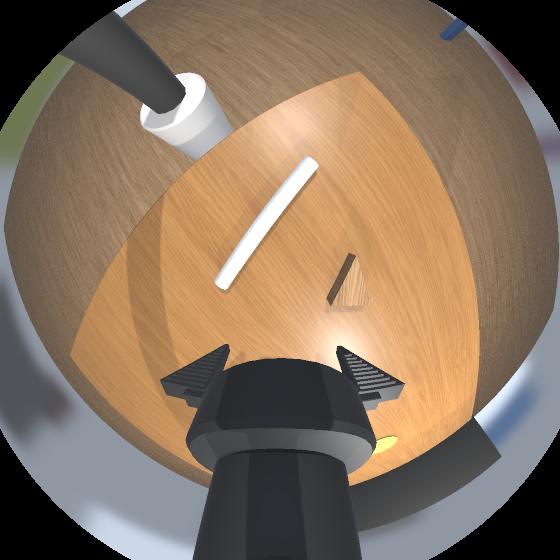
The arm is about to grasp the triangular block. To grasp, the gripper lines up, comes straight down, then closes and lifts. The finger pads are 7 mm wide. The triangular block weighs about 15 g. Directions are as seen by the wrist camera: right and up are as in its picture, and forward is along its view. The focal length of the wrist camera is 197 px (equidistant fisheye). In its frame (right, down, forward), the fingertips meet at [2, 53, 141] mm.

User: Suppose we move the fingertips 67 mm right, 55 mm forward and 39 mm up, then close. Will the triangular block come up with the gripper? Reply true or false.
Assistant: true
